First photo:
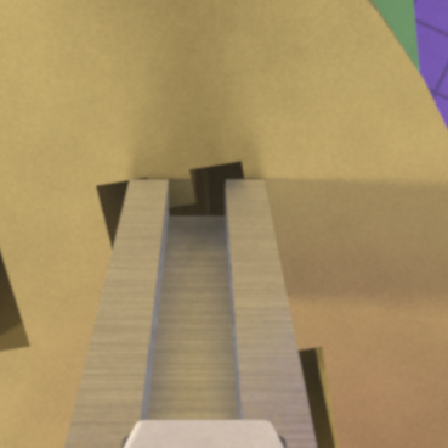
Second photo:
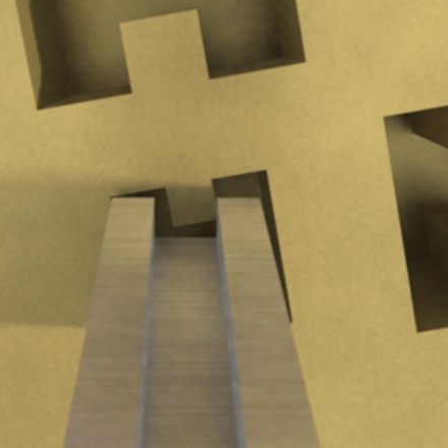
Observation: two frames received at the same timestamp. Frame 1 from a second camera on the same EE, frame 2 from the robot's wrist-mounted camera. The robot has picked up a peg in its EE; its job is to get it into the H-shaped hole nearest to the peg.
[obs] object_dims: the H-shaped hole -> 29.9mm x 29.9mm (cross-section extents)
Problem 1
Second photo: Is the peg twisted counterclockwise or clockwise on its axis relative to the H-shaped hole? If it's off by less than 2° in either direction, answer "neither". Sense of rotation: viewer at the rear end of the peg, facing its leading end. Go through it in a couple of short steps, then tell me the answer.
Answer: Across its leading end, its midline runs from (113, 267) to (257, 267)
Matched to the H-shaped hole, that would run from (114, 279) to (257, 254)
So it's rolled about 10° clockwise
=> clockwise
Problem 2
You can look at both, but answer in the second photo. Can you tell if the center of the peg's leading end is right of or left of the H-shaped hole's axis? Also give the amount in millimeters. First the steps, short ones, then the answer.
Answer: Leading end at (185, 267), H-shaped hole at (201, 260)
Gap along the axis ≈ 3.5 mm
Pushed straight in, it lands at (185, 263)
Its miss has a component of 16.0 px left
Scale that way ≈ 5.29 px/mm
Offset = 16.0 / 5.29 = 3.0 mm
=> left, 3.0 mm
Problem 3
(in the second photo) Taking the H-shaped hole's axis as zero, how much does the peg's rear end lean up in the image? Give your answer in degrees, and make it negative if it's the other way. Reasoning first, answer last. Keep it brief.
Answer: Leading end at (185, 267)
50 mm back along its center line: (188, 398)
If it were straight, that would be at (180, 344)
The difference has a component of 54.9 px down in the image
At about 6.94 px/mm, that's 54.9 / 6.94 = 7.9 mm
Its rear end leans asin(7.9 / 50) = 9° that way, so its leading end points up in the image
=> -9
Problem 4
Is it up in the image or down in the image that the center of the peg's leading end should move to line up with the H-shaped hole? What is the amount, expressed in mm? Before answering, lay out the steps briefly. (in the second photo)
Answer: Leading end at (185, 267), H-shaped hole at (201, 260)
Gap along the axis ≈ 3.5 mm
Pushed straight in, it lands at (185, 263)
Its miss has a component of 2.9 px down in the image
Scale that way ≈ 5.19 px/mm
Offset = 2.9 / 5.19 = 0.6 mm
=> up, 0.6 mm
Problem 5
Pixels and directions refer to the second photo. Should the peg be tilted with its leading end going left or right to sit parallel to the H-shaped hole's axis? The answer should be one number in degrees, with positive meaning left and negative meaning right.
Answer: -1
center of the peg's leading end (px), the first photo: (197, 242)
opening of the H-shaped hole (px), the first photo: (182, 236)
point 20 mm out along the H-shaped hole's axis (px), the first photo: (182, 290)
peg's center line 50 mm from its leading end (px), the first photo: (194, 362)
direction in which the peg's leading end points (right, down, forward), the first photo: [0.00, -0.28, 0.96]
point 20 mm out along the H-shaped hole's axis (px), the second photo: (201, 284)
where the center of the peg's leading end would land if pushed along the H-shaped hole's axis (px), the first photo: (196, 234)
